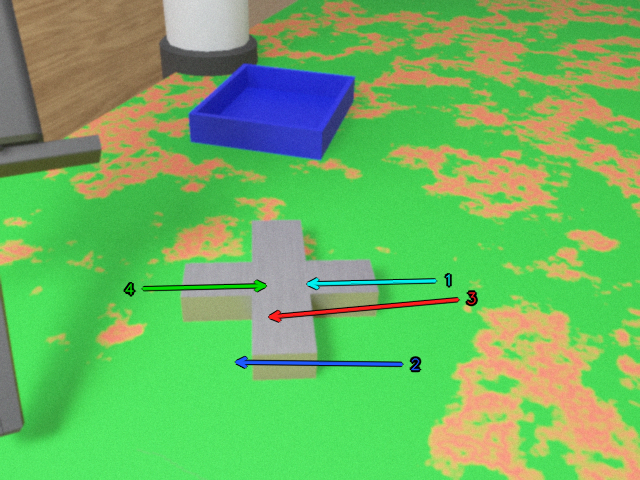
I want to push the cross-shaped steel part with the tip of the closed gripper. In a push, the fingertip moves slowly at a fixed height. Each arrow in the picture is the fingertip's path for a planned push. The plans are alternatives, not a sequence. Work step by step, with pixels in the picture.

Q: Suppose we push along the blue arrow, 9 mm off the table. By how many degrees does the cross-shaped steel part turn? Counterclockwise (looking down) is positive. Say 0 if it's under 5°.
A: Center of mass: (279, 289)
Path: (401, 364) to (237, 362)
Looking along the push, its line passes 51 mm left of the center of mass.
Pushing on the left turns it clockwise.
Answer: -35

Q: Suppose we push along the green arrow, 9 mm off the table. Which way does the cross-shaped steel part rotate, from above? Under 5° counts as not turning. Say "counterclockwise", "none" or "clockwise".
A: Center of mass: (279, 289)
Path: (143, 288) to (264, 285)
The line of the push goes through the center of mass.
That leaves almost no lever to turn it.
Answer: none
